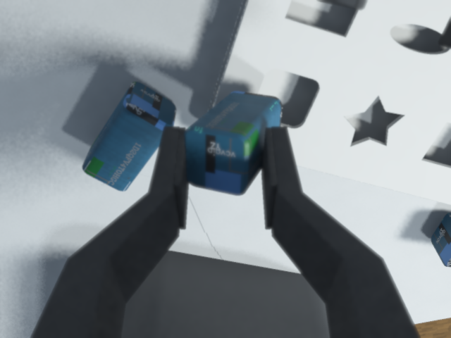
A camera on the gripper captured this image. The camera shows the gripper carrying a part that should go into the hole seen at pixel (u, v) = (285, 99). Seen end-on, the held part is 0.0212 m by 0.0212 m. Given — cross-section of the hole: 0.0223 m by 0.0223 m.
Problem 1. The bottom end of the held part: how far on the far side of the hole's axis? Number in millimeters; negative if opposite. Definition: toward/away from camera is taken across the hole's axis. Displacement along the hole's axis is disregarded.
1
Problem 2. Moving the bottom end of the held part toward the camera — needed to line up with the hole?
Yes
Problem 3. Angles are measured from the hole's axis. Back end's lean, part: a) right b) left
b
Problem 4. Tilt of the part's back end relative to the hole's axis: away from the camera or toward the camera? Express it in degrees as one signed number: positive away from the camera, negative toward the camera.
-13
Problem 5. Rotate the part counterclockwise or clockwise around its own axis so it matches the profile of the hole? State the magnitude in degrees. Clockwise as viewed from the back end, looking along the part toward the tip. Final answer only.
Clockwise, 17°
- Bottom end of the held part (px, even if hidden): [254, 119]
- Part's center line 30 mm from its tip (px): [226, 150]
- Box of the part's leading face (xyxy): [230, 91, 280, 146]
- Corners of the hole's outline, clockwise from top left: [268, 66], [323, 82], [300, 130], [249, 116]
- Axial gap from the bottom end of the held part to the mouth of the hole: 8 mm
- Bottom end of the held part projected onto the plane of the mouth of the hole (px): [253, 109]
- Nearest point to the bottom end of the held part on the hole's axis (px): [287, 109]
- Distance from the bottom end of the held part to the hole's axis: 13 mm
